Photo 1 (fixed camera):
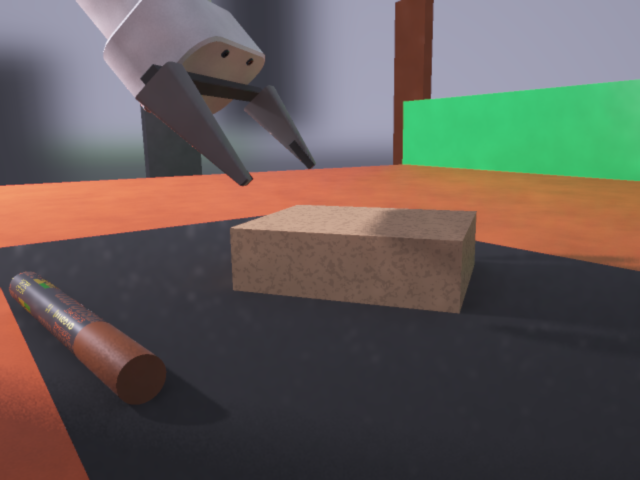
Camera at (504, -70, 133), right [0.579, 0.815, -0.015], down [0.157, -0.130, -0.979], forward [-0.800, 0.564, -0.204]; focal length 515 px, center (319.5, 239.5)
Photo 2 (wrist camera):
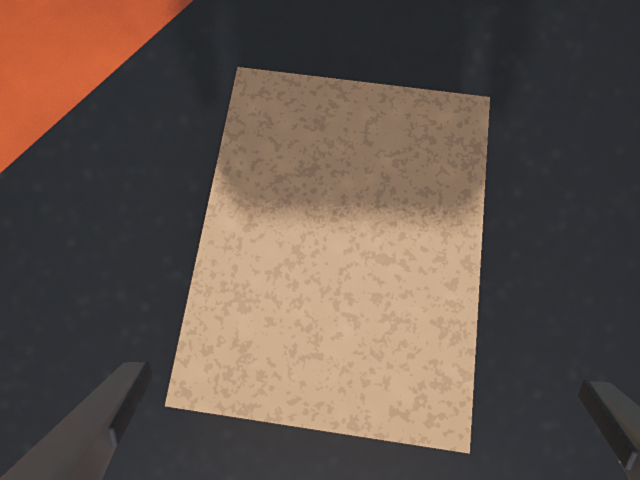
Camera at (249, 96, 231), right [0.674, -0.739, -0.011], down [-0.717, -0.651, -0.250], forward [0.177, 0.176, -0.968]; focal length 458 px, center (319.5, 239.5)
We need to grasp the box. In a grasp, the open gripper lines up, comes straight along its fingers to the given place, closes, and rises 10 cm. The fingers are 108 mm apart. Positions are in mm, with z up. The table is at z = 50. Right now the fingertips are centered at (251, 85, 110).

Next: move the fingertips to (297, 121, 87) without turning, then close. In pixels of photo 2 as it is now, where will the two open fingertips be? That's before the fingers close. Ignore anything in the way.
(203, 188) and (528, 199)

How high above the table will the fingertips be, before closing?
37 mm

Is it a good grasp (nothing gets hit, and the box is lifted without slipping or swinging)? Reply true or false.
false

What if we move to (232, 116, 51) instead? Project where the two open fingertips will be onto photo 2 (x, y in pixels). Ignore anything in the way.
(115, 348) and (397, 360)

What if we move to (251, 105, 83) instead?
(140, 322) and (479, 336)

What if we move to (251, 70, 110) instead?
(192, 411) and (631, 430)

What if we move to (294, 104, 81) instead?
(236, 232) and (556, 243)

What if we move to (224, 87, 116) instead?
(52, 454) and (518, 476)
